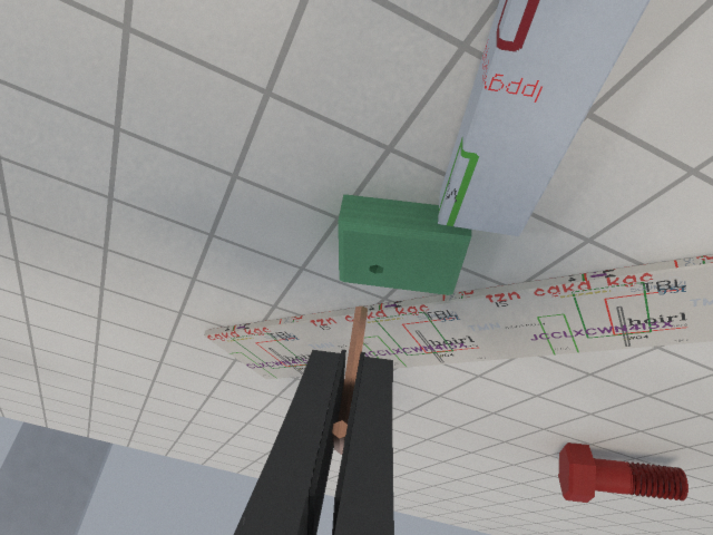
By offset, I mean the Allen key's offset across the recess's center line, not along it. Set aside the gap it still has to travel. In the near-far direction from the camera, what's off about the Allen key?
It's too far from the camera.

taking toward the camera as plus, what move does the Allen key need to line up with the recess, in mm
+2 mm

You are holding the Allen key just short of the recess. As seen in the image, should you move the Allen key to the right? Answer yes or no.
Yes

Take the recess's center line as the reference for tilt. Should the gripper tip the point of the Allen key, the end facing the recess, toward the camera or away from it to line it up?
Away from it

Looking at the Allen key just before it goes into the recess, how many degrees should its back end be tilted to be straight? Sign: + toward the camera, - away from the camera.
+2°

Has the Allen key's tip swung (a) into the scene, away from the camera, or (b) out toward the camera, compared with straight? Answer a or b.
b
